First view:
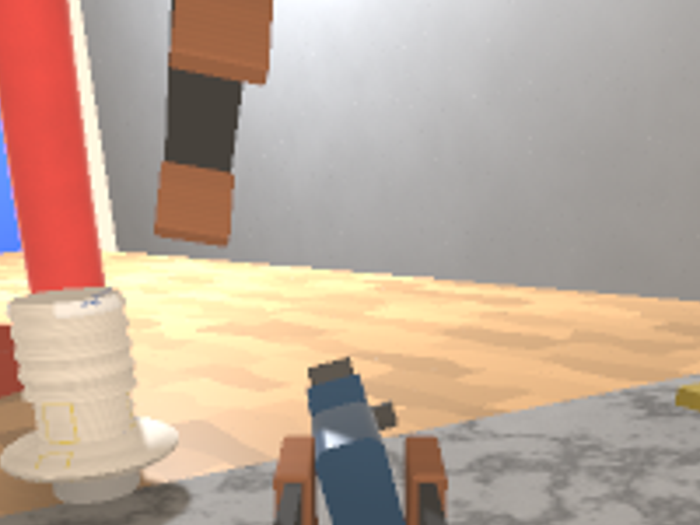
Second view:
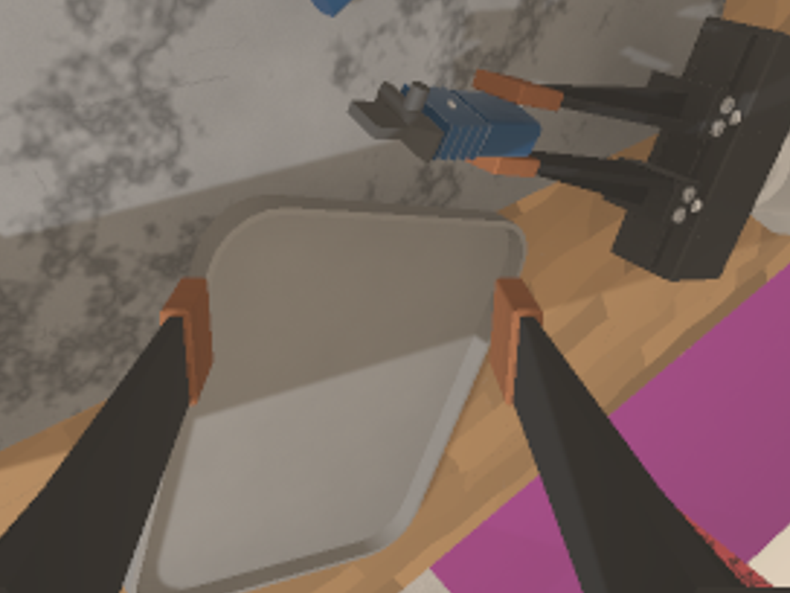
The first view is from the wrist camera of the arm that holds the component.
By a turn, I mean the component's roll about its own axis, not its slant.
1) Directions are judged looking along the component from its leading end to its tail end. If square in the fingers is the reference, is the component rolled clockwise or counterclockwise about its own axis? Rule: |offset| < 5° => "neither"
clockwise

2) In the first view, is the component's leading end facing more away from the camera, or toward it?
away

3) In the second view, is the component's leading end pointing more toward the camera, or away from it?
toward
